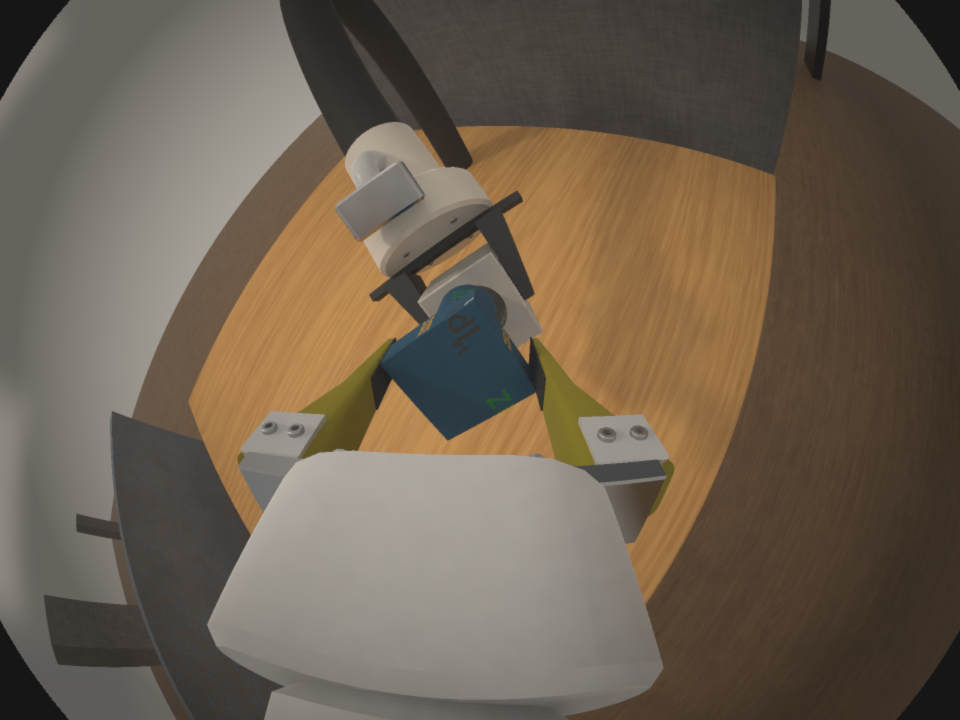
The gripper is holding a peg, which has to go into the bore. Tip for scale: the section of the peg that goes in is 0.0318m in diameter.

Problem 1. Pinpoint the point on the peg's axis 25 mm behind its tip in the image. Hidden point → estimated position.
(465, 326)
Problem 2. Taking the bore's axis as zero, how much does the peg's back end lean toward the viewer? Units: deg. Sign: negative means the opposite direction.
0
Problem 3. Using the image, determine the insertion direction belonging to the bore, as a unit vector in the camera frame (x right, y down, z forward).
[0.00, -0.43, 0.90]
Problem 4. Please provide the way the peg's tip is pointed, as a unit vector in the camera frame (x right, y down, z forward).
[0.00, -0.43, 0.90]
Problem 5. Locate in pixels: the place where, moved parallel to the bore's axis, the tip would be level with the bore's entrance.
(468, 310)
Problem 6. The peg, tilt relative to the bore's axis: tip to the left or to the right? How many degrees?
0 deg
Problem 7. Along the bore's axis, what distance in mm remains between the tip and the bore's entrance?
2.4 mm
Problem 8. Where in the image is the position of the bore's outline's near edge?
(480, 285)
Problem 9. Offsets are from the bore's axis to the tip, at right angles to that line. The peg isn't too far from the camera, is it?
No, it isn't.
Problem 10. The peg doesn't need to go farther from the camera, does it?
Yes, it does.
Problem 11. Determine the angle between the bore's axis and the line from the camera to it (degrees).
18
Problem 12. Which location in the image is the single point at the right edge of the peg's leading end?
(492, 313)
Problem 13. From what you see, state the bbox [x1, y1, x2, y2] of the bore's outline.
[448, 285, 507, 341]
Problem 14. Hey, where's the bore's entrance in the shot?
(477, 314)
